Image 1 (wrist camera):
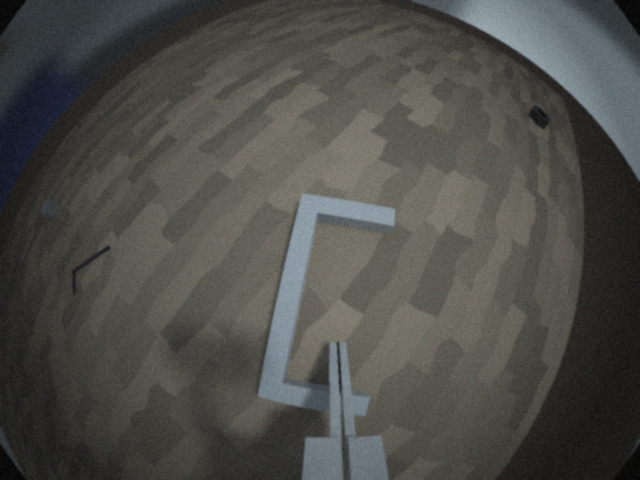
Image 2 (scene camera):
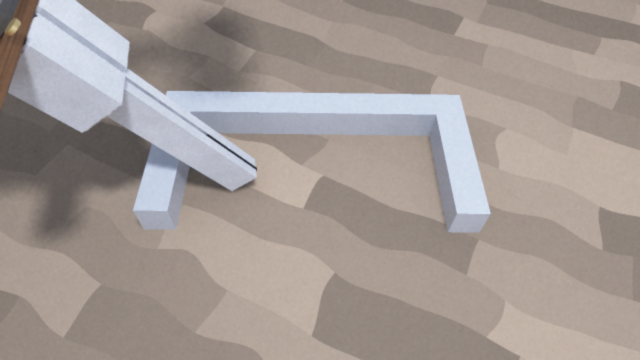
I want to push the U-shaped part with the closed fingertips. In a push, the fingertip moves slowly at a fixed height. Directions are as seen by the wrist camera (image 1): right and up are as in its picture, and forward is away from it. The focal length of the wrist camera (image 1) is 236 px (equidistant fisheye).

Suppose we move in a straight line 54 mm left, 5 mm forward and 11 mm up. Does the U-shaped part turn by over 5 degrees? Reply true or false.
true

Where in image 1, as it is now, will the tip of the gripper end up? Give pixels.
[261, 332]

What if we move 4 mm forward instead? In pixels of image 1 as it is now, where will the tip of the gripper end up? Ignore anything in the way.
[336, 347]

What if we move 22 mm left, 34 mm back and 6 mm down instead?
[303, 383]
